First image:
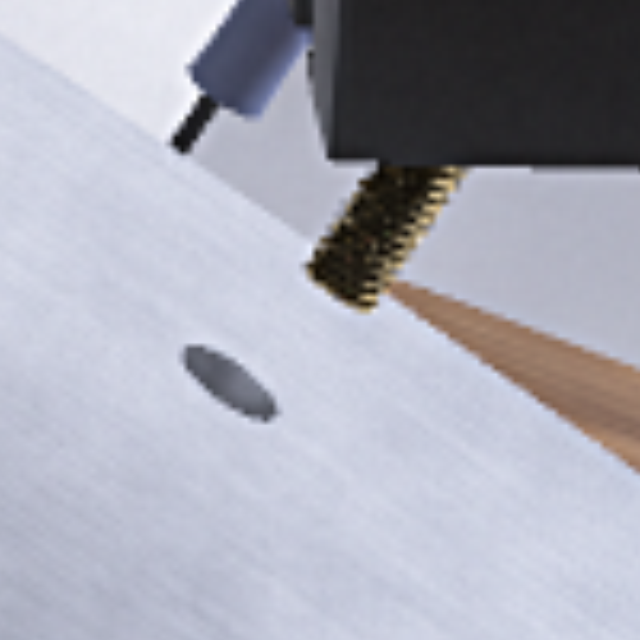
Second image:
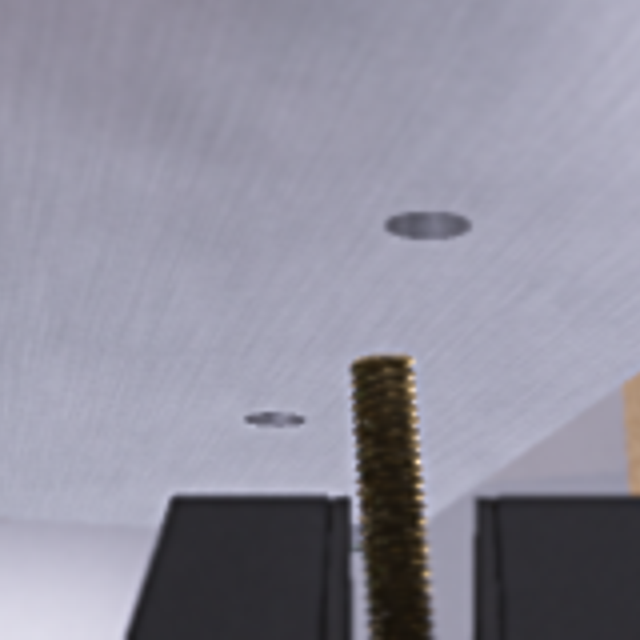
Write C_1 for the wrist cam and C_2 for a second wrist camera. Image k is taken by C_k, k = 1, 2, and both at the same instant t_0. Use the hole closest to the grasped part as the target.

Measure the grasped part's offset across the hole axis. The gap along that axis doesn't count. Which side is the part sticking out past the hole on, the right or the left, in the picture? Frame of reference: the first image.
right
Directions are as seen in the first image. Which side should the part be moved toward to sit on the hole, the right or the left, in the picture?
left
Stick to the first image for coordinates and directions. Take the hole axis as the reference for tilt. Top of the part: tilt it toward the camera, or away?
Toward
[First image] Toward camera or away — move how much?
2.4 mm away from the camera.
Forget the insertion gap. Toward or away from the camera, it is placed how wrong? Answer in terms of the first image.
Too much toward the camera
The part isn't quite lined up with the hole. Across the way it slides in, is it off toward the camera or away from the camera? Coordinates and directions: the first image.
toward
